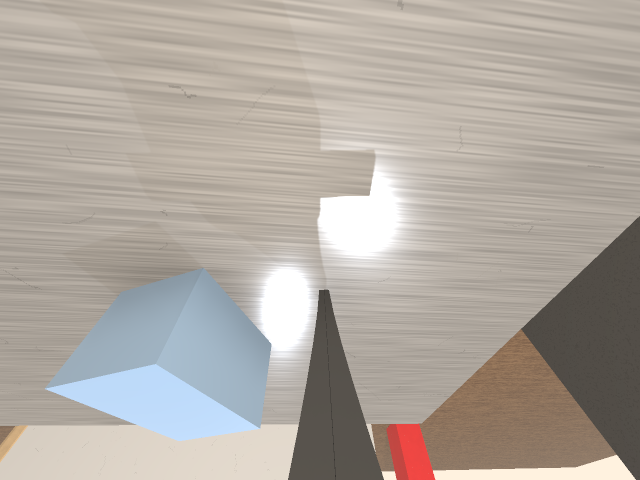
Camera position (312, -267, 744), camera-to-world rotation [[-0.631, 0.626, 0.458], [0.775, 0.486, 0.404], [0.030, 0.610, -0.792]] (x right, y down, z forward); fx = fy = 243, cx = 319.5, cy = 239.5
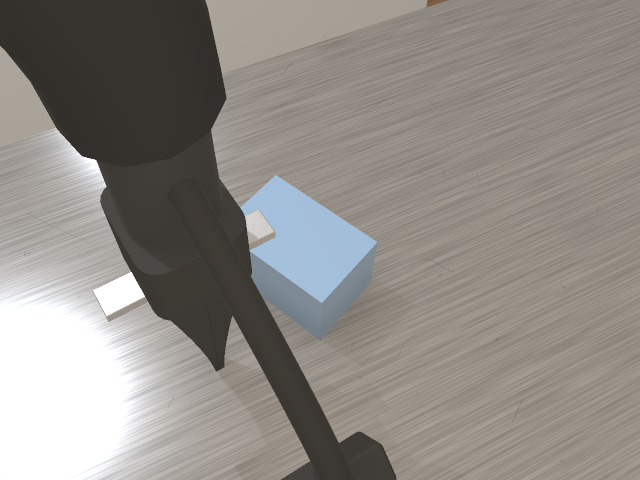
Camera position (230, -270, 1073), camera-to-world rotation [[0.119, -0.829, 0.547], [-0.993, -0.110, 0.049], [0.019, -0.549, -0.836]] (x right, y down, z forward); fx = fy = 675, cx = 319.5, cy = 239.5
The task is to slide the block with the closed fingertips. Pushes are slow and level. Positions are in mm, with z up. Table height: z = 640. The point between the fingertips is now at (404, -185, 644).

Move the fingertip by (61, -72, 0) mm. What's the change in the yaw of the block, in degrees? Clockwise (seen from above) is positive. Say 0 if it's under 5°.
-38

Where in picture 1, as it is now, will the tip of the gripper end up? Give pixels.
(174, 302)
